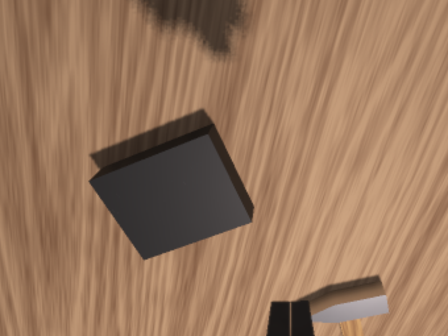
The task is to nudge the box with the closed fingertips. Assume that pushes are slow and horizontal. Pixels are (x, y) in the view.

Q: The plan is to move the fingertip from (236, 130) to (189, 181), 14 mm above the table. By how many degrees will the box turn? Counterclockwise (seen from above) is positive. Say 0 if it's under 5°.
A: 0
